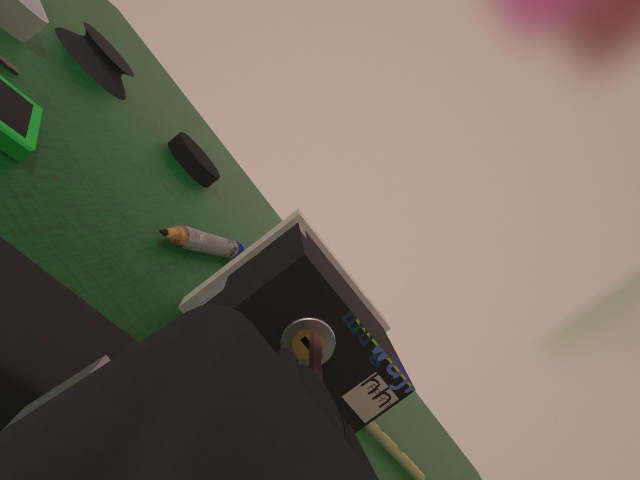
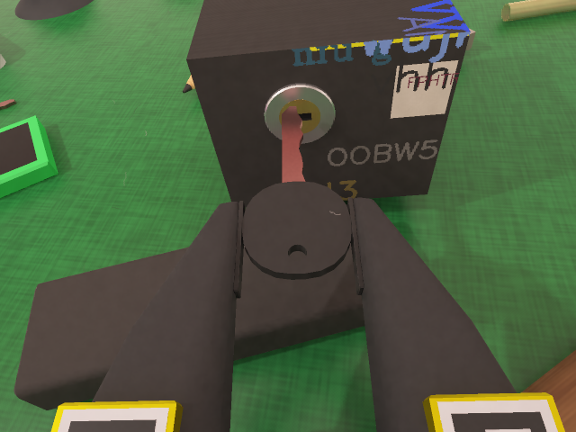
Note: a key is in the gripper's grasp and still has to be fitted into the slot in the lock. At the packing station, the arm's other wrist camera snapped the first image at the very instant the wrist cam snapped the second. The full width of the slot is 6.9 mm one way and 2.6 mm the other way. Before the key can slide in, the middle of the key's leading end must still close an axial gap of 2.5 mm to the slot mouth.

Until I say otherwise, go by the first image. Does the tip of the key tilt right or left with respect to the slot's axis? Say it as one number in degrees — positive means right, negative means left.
5
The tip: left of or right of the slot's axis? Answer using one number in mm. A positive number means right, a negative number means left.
3
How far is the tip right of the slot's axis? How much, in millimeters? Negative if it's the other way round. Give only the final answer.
3
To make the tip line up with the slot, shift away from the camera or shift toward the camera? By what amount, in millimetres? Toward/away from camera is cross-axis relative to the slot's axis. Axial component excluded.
Away, 4 mm
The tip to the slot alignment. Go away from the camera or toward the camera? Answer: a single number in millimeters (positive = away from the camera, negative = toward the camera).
4
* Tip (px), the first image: [316, 336]
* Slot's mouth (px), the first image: [308, 344]
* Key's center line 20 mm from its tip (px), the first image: [316, 368]
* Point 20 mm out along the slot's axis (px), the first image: [311, 373]
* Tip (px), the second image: [292, 108]
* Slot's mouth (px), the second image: [299, 117]
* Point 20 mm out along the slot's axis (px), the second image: [301, 164]
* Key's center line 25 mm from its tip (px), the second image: [295, 178]
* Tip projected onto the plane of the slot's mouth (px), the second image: [292, 103]
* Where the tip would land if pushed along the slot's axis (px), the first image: [316, 333]
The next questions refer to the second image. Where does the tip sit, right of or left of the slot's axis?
Left
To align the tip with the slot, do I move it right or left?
Right
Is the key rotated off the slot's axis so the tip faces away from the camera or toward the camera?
Toward
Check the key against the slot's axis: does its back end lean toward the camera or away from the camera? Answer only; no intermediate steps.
Away
